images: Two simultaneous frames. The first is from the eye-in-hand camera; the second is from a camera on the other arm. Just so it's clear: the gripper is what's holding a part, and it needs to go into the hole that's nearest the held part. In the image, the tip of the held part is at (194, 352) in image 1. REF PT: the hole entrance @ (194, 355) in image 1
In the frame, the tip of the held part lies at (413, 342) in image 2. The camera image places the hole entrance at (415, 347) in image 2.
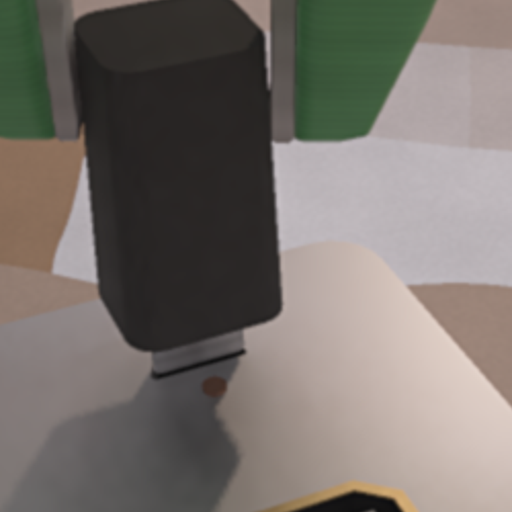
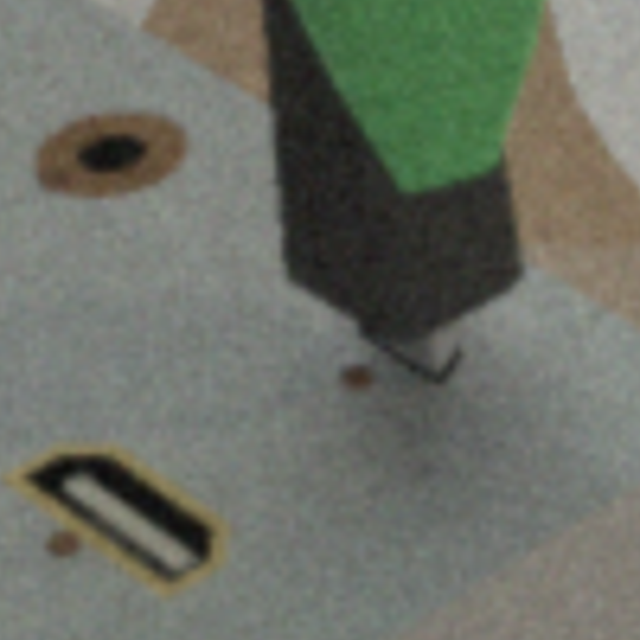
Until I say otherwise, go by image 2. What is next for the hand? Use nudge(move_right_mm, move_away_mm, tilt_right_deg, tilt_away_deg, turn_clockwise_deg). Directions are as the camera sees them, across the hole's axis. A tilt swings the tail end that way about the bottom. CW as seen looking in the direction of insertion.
nudge(0.1, 0.1, 0, 0, 0)
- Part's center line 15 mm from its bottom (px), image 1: (180, 183)
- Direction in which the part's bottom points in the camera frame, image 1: [0.00, 0.67, 0.75]
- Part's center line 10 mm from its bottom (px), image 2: (395, 204)
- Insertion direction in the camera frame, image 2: [0.05, 0.82, 0.57]
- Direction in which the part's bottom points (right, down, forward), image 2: [0.05, 0.82, 0.56]
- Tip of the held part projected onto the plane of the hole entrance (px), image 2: (413, 347)
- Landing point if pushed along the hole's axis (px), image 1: (194, 356)
